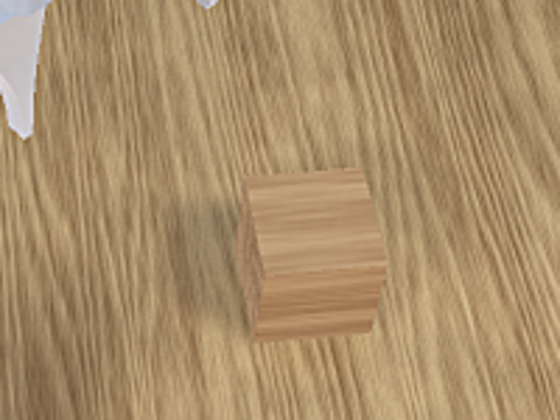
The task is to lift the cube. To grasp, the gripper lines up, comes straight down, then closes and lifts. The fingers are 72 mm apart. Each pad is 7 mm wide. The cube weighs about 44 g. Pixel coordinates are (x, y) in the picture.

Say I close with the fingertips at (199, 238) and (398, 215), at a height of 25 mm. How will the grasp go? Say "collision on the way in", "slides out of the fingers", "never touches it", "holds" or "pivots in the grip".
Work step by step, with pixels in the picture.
Way in: clear.
The fingers overlap it by 17 mm from their tips.
Width at the pads: 41 mm
Once gripped, the pads press on it head-on.
Weight: about 44 g
Center of mass: (308, 255), 10 mm horizontally from the middle of where it's gripped
The pads can hold that.
Answer: holds
